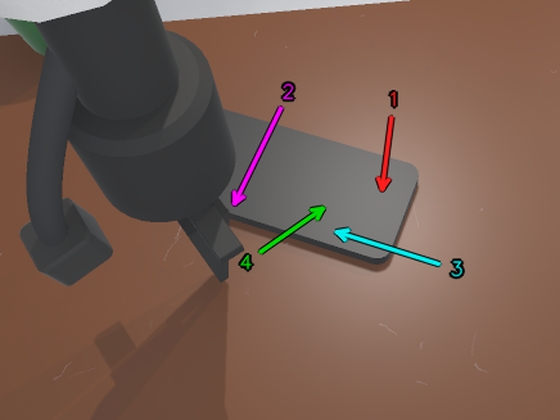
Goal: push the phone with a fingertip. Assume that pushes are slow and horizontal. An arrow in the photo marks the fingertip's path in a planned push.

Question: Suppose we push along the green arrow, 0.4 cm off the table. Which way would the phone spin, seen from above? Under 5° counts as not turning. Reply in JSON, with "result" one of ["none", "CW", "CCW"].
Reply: {"result": "CCW"}
